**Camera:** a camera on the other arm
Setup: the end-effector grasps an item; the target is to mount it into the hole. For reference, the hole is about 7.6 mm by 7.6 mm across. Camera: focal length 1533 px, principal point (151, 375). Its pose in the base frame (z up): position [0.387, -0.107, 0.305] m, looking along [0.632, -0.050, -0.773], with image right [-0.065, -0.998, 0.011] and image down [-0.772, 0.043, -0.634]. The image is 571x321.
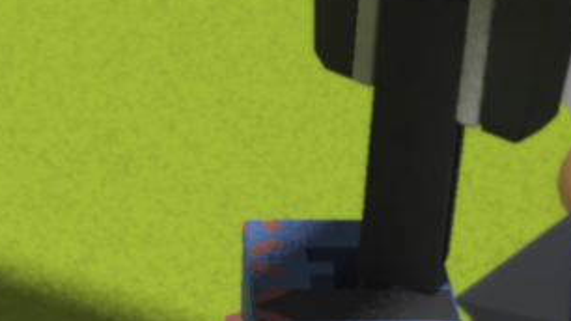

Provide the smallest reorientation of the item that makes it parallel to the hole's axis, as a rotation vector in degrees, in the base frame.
[0, 0, 0]
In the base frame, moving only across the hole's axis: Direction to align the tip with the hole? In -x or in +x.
+x
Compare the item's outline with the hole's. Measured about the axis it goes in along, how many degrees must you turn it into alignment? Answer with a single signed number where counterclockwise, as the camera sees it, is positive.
+20 degrees
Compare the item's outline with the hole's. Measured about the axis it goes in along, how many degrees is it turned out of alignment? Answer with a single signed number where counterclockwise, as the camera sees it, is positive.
-20 degrees
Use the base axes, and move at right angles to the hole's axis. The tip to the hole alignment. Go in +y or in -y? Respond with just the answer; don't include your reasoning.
+y
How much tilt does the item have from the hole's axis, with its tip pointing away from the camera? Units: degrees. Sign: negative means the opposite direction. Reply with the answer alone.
0
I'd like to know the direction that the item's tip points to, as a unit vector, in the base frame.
[-0.25, 0.00, -0.97]
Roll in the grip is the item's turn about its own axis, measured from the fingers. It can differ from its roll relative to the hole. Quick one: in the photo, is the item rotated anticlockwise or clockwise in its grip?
It's rotated anticlockwise in its grip.
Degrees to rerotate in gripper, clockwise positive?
+25°
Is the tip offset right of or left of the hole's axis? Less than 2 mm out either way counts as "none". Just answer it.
Right
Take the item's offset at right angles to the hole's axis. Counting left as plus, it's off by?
-5.2 mm
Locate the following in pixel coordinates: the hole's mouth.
(347, 267)
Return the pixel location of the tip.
(403, 265)
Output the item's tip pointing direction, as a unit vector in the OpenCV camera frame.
[0.01, 0.81, 0.59]
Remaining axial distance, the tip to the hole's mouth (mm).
0.4 mm
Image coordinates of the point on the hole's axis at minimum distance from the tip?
(348, 263)
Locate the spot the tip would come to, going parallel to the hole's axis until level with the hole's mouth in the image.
(403, 269)
